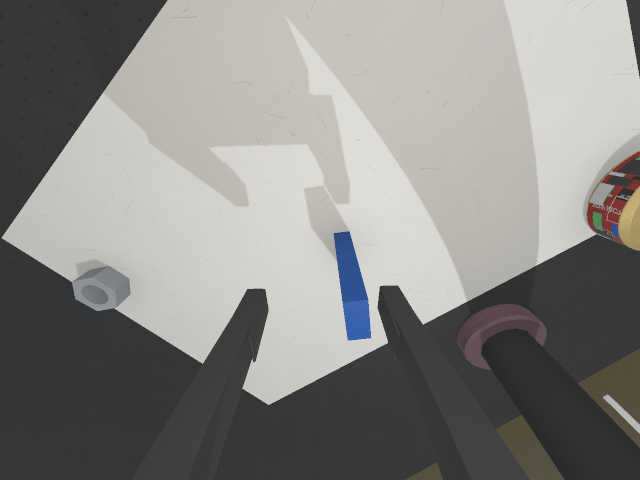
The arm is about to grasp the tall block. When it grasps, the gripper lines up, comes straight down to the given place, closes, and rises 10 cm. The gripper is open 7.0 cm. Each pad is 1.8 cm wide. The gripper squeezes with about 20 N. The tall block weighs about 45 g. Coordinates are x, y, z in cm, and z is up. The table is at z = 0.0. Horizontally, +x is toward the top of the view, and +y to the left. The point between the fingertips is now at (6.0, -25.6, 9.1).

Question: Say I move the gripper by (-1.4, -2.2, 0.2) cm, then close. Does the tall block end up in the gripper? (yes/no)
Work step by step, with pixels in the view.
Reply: Open fingertips: (302, 318) and (410, 316)
Their height above the table: 9.2 cm
Way in: clear.
The fingers overlap it by 0.5 cm from their tips.
Width at the pads: 1.7 cm
Once gripped, the pads press on it head-on.
Weight: about 45 g
Center of mass: (348, 275), 0.1 cm horizontally from the middle of where it's gripped
The pads can hold that.
Answer: yes

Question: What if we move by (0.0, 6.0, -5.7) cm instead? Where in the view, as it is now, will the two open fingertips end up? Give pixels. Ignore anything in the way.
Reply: (209, 253) and (292, 251)

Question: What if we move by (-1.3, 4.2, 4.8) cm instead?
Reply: (162, 389) and (309, 385)
